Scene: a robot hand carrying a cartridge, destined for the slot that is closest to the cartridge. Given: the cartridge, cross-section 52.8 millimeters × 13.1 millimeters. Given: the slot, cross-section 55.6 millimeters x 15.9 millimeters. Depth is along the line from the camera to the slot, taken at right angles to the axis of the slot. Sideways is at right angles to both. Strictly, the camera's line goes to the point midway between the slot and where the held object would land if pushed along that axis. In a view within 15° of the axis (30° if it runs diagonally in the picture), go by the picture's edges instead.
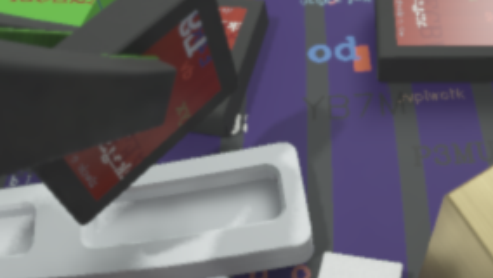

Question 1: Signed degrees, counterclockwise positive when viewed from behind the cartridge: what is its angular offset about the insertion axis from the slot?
+39.6

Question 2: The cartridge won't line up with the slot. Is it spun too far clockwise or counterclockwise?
It's spun 39.6° too far counterclockwise.

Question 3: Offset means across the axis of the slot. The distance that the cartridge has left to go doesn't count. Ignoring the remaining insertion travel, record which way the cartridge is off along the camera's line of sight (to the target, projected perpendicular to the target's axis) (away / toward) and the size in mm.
Away, 4.8 mm

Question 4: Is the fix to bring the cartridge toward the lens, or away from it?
Toward the lens, 4.8 mm.

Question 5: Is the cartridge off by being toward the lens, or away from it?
Away from the lens, 4.8 mm.

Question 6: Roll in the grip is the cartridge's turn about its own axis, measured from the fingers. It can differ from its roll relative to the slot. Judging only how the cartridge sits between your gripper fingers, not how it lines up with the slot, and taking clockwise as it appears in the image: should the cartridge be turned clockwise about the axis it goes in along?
No
